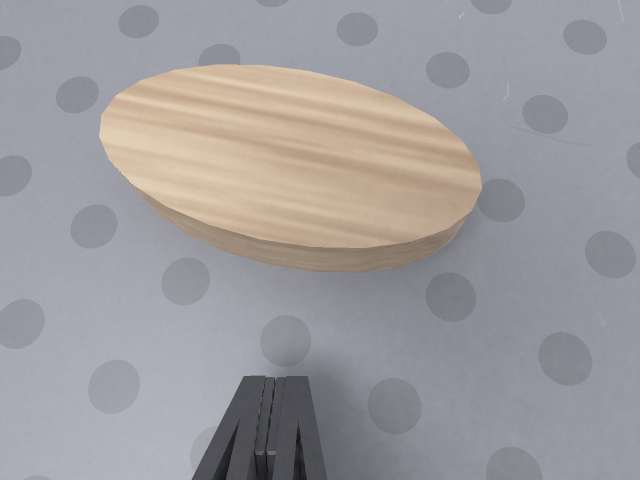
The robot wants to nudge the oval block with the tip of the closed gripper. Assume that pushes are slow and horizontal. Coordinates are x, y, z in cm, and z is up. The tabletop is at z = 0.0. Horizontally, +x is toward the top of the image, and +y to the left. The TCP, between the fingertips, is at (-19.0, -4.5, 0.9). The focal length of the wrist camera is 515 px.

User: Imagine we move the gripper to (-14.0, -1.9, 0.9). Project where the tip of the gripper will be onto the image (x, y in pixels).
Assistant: (155, 153)

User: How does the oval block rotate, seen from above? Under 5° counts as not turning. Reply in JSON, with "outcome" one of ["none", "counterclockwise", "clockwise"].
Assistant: {"outcome": "clockwise"}
